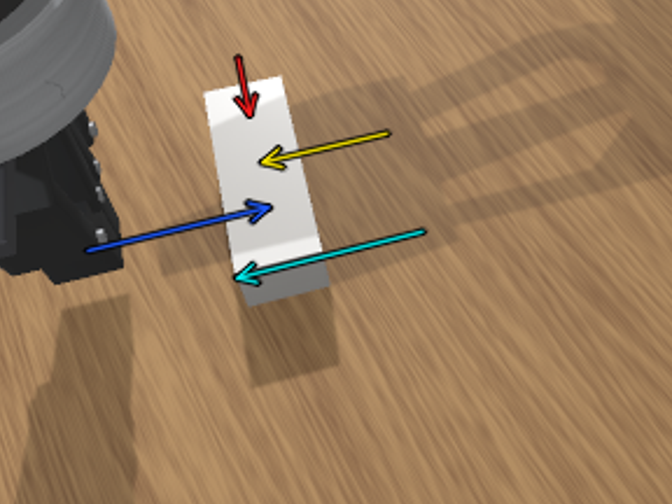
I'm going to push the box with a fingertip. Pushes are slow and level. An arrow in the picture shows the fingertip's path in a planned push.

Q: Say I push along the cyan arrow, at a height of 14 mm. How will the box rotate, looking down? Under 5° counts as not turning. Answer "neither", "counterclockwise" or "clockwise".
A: clockwise
